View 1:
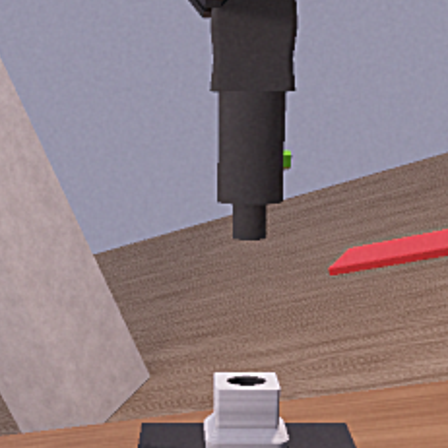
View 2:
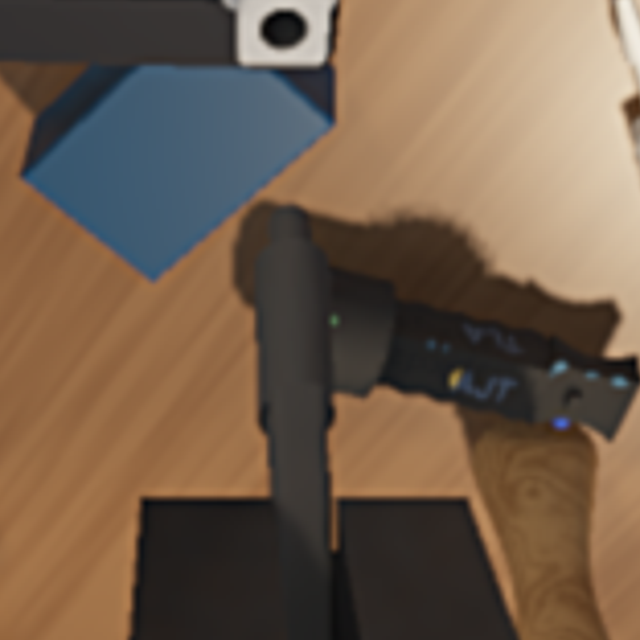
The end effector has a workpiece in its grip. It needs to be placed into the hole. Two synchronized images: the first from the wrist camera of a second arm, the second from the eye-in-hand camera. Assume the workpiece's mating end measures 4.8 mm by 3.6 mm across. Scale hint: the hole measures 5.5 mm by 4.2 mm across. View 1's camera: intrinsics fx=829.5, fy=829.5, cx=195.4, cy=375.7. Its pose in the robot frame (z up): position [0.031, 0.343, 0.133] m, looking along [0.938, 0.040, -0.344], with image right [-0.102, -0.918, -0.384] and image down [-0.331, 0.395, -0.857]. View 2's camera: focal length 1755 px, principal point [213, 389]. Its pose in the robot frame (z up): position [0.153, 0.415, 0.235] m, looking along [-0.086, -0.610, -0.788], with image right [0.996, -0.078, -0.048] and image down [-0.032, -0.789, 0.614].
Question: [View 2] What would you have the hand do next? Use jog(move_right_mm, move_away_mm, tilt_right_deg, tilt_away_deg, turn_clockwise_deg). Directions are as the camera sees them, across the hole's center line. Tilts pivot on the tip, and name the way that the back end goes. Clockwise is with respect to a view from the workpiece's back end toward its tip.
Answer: jog(0.0, 0.0, 0, 0, 0)

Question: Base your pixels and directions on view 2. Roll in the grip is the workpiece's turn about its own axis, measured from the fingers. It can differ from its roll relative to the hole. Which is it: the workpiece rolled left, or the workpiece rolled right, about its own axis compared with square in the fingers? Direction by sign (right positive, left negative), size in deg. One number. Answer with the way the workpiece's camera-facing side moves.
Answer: 0
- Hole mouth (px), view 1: [246, 380]
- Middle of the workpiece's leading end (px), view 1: [249, 238]
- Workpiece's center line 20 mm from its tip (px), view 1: [252, 88]
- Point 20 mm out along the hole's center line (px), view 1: [249, 247]
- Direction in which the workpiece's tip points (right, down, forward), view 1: [0.00, 0.95, 0.31]
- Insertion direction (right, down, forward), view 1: [0.00, 0.95, 0.31]
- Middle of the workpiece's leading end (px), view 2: [289, 218]
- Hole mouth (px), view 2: [283, 29]
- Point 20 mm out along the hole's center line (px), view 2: [289, 207]
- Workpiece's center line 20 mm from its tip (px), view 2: [296, 422]
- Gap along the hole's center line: 21.2 mm
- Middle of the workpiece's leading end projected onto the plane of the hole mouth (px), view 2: [283, 29]
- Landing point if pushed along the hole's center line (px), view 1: [246, 380]
